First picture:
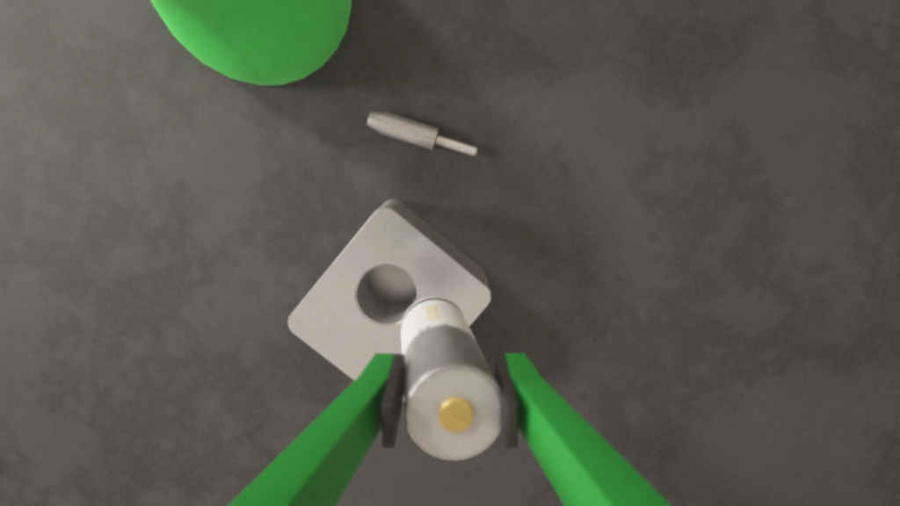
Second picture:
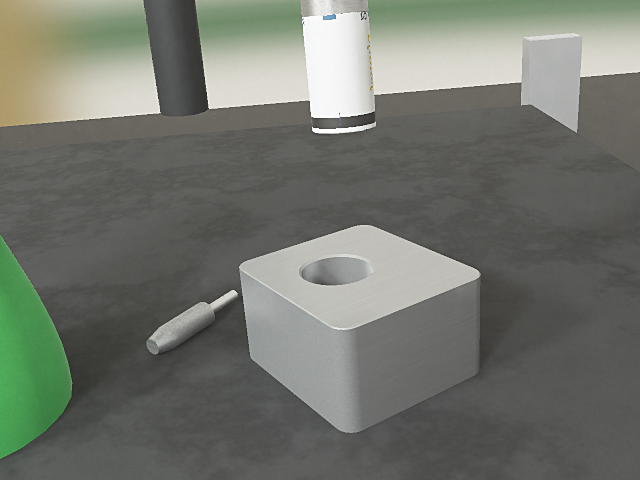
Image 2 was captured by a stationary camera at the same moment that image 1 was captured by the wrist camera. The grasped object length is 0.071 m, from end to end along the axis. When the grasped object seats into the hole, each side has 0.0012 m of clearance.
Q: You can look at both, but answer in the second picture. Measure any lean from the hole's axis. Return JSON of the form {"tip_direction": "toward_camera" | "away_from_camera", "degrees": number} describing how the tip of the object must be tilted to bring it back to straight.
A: {"tip_direction": "away_from_camera", "degrees": 6}

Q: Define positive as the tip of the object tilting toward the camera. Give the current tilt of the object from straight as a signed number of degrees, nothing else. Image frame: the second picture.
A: 6

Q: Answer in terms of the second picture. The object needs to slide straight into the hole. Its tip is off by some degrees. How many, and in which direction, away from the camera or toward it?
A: 6 degrees, toward the camera.

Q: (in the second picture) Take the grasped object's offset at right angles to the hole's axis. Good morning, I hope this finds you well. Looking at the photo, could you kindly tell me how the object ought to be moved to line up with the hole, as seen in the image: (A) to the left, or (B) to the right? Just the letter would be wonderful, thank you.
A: A

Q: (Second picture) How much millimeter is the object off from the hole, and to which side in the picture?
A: 6 mm to the right

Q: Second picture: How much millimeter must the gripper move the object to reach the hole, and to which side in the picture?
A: 6 mm to the left

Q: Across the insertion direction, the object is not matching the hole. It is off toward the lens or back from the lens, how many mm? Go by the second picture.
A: Back from the lens, 18 mm.

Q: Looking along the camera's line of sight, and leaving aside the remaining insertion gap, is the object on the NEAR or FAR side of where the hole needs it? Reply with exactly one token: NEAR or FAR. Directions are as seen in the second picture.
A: FAR
